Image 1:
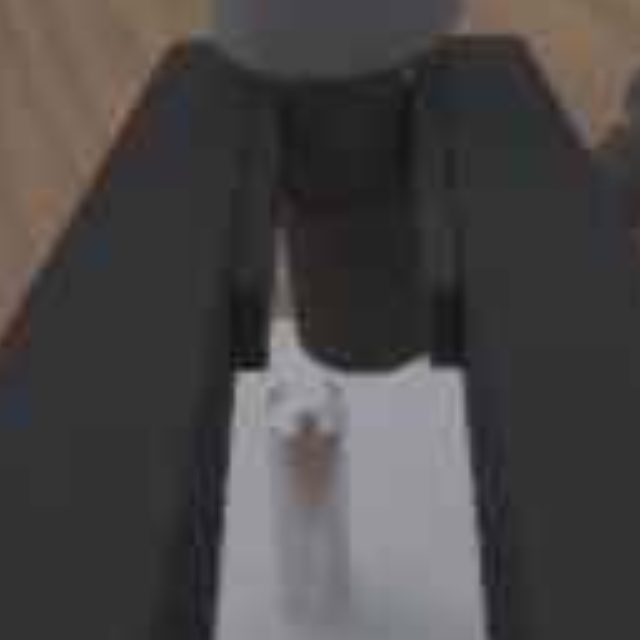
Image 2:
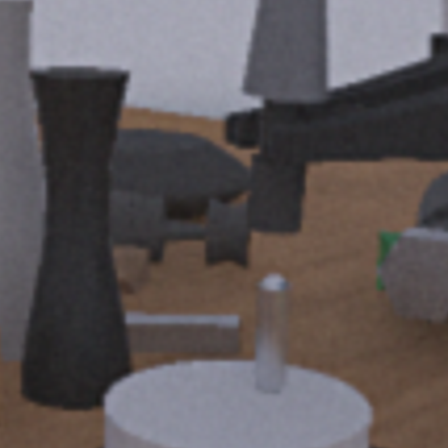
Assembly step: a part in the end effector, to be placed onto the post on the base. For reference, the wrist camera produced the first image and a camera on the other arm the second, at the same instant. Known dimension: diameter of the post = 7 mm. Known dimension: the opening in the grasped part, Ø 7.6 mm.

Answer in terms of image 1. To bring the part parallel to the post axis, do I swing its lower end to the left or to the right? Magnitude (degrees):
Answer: left, 4°

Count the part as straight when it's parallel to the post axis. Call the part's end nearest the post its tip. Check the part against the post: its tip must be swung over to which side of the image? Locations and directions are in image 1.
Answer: Left

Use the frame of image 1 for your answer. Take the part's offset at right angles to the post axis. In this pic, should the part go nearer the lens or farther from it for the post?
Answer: Farther

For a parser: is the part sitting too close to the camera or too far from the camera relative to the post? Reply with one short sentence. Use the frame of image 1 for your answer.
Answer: It is too close to the camera.
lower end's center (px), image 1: (369, 323)
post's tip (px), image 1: (305, 393)
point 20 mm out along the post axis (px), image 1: (297, 202)
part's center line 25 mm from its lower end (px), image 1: (341, 60)
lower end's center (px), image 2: (273, 227)
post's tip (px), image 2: (275, 278)
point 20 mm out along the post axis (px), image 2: (279, 186)
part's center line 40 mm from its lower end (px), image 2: (289, 43)
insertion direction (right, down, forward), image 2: [-0.04, 0.97, 0.23]
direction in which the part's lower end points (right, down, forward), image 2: [-0.08, 0.96, 0.29]
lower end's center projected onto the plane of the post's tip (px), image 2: (271, 271)
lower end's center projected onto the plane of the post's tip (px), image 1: (371, 414)

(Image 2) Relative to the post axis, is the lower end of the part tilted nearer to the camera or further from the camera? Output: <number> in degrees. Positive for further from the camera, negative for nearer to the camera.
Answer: 3
